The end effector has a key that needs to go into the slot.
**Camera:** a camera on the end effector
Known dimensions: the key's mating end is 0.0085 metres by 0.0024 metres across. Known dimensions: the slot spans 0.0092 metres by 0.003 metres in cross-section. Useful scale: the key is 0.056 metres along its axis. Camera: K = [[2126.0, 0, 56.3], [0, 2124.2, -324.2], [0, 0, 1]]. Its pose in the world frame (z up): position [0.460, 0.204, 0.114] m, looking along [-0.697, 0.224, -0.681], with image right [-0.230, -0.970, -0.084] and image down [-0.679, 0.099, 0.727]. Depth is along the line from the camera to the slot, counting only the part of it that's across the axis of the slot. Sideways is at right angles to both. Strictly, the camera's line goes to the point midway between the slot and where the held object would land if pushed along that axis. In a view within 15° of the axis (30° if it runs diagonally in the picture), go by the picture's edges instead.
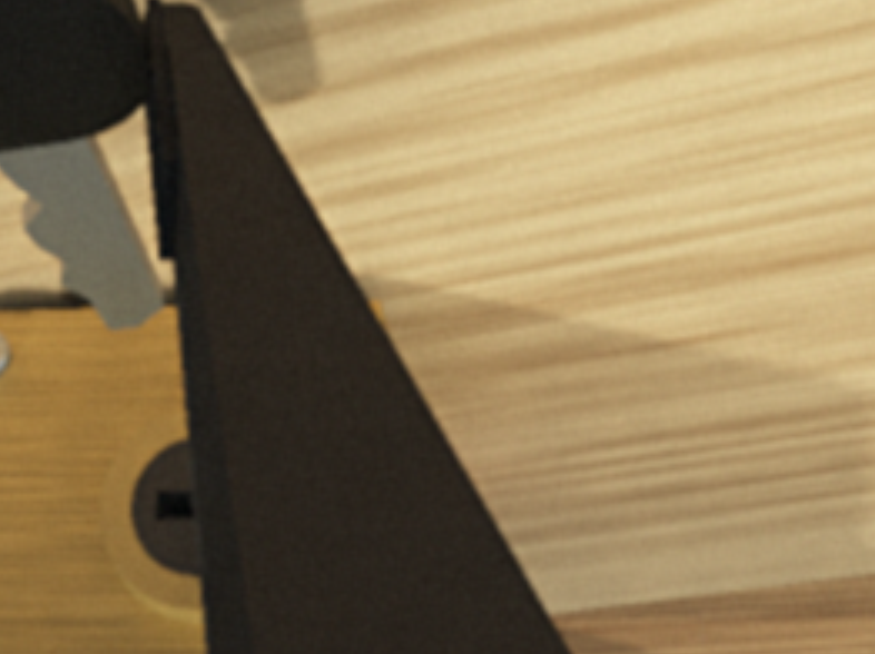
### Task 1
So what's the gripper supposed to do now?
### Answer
Turn the key 6° clockwise, as seen from its back end. Shift the key 0.6 mm to the left and 1.2 mm toward the viewer. Then push it straight in.

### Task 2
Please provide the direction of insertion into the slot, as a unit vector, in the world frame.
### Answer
[-1.00, 0.00, 0.00]

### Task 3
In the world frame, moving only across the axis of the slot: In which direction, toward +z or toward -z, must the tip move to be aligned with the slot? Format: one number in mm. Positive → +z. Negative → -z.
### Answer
1.4

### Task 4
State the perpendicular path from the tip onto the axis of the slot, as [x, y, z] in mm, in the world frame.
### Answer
[0.0, 0.1, 1.4]

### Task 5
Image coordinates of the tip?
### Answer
(123, 316)

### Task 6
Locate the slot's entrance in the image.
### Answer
(200, 504)

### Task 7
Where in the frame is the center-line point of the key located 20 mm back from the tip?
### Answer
(70, 209)

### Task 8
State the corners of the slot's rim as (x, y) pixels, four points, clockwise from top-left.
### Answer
(156, 490), (244, 489), (244, 519), (155, 520)

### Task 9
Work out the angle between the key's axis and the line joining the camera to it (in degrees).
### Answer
29

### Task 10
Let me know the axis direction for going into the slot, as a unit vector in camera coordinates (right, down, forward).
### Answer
[0.23, 0.68, 0.70]

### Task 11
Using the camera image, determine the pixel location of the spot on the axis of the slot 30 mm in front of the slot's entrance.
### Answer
(140, 372)

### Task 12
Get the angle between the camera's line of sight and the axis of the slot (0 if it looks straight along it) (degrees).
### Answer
25

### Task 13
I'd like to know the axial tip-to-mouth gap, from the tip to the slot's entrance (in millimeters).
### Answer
38.2

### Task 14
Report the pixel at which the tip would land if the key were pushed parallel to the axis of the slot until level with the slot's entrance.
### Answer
(201, 491)
